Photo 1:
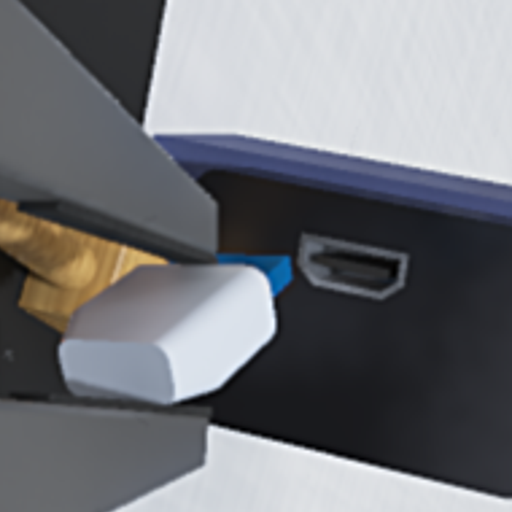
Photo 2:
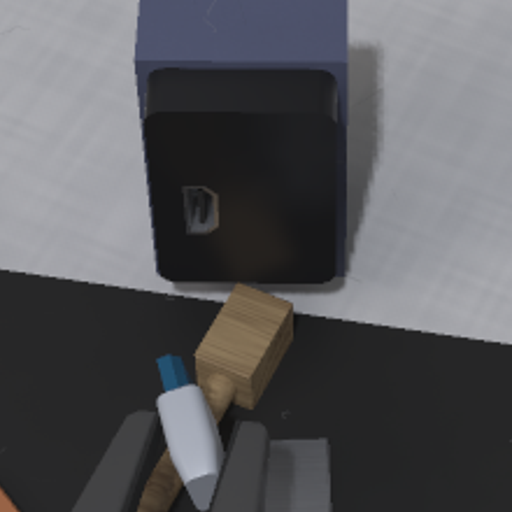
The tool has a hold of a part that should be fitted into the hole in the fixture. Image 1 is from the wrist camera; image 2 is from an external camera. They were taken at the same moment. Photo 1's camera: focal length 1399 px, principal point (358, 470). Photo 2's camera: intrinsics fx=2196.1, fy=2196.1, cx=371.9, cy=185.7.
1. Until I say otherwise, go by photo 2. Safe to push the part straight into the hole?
No. Tilt the part's back end 16° left, pivoting on its tip. Twist it 11° clockwise, as seen from its back end. Move the part 3 mm right. Then push it straight in.
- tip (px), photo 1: (238, 272)
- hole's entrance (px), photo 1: (350, 267)
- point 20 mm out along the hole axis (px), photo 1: (299, 281)
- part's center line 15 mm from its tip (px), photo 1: (178, 321)
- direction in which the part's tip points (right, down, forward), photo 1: [0.37, -0.47, 0.80]
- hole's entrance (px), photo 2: (201, 210)
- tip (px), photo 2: (175, 372)
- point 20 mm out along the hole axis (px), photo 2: (196, 287)
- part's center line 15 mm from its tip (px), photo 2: (192, 434)
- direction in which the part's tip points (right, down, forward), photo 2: [-0.27, -0.76, 0.59]
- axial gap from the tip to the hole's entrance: 41 mm
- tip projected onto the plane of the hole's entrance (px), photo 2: (185, 209)
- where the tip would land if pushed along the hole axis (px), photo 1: (355, 245)
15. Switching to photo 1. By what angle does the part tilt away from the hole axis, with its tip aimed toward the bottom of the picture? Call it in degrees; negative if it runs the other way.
-14
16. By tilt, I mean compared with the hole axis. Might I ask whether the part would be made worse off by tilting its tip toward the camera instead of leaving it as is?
Yes
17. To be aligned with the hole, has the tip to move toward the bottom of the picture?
yes
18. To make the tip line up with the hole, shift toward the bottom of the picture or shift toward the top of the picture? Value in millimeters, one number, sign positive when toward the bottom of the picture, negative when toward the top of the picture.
+3
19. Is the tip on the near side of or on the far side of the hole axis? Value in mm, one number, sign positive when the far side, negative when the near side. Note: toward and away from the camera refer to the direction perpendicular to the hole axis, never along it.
-1
